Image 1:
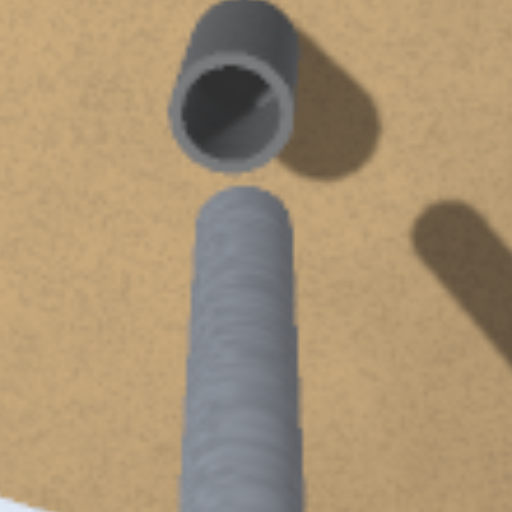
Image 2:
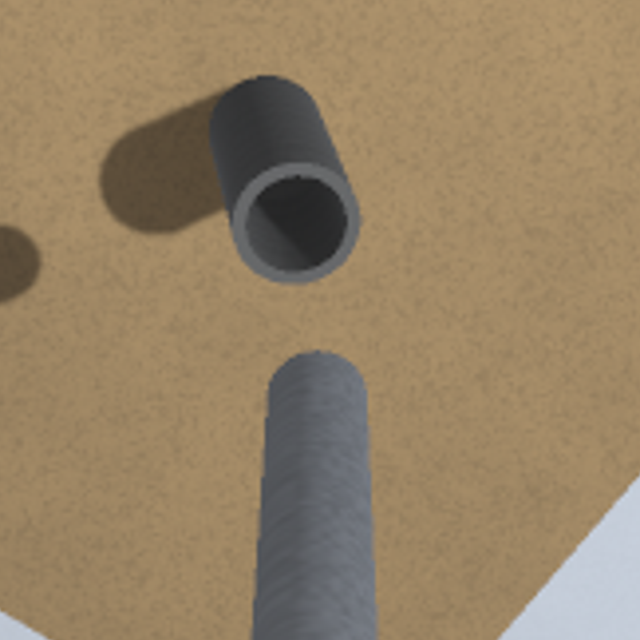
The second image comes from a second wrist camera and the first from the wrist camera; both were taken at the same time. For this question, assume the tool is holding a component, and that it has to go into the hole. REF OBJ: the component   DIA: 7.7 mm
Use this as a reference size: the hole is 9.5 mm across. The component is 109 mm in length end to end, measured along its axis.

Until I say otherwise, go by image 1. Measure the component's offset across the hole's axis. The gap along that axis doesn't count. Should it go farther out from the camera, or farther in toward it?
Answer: Farther in toward the camera, 0.8 mm.
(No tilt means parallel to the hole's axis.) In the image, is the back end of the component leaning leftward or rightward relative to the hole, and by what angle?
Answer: Rightward, 3.6°
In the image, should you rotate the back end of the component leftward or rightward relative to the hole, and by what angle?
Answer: Leftward, 3.6°
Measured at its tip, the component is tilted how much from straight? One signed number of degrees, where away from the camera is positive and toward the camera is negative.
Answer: -6.9°
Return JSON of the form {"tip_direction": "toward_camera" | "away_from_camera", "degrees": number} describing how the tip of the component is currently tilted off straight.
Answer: {"tip_direction": "toward_camera", "degrees": 6.9}
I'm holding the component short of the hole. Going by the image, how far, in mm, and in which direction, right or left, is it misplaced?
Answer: 2.9 mm, right
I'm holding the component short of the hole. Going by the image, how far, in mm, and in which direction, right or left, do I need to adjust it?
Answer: 2.9 mm, left
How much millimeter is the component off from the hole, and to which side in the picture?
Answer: 2.9 mm to the right
